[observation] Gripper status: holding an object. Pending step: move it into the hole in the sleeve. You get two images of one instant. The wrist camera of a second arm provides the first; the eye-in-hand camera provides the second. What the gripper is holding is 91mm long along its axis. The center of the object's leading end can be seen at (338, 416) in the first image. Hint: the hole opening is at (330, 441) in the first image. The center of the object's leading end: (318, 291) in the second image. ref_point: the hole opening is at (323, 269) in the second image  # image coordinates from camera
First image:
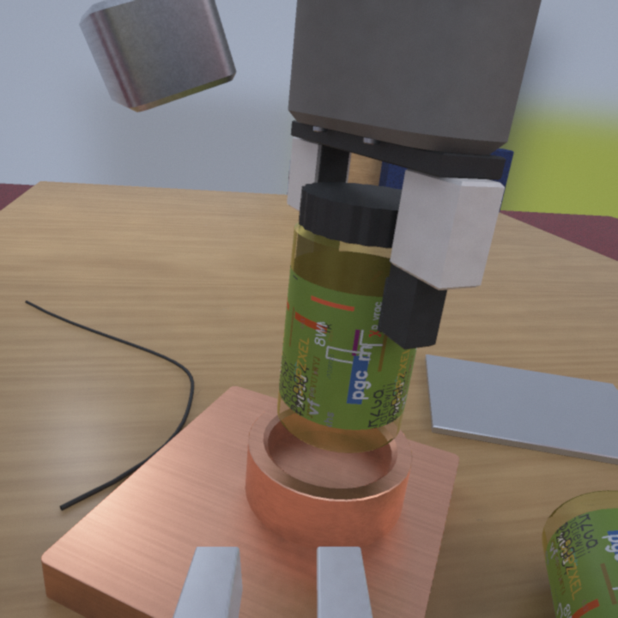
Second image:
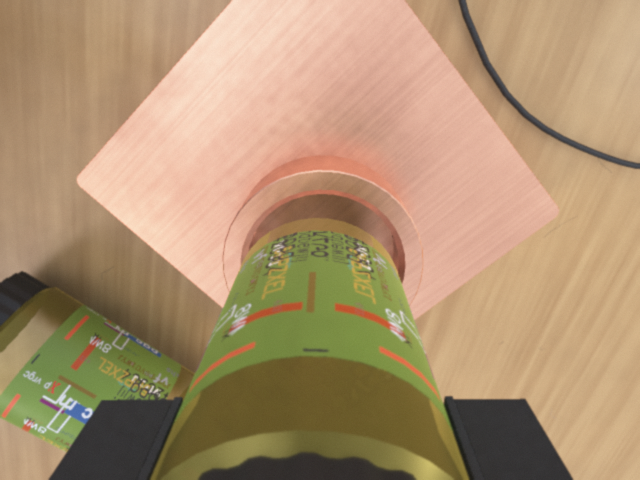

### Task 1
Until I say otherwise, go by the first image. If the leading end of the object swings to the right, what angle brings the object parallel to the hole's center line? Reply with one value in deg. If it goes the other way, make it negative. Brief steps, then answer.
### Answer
Leading end at (338, 416)
50 mm back along its center line: (354, 305)
If it were straight, that would be at (354, 305)
The difference has a component of 1.0 px to the right
At about 2.67 px/mm, that's 1.0 / 2.67 = 0.4 mm
Its rear end leans asin(0.4 / 50) = 0° that way
So: 0
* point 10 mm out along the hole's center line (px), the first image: (333, 421)
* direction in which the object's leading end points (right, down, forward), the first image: [-0.11, 0.92, 0.38]
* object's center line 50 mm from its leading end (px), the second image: (314, 414)
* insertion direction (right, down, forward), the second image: [0.00, -0.38, 0.93]
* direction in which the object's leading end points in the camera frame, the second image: [0.00, -0.38, 0.92]
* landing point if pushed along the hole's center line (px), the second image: (319, 272)
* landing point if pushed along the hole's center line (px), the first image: (334, 442)
